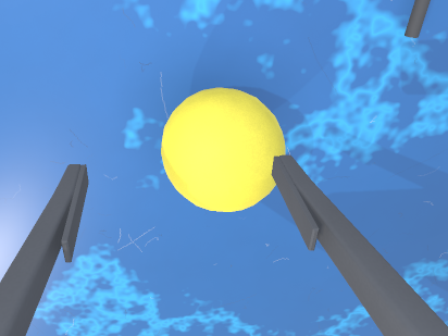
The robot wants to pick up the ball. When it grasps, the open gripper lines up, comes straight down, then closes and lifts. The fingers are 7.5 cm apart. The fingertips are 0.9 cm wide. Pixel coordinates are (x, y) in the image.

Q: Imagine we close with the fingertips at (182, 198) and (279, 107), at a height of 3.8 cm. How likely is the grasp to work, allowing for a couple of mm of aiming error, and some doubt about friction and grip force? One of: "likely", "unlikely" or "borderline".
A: likely
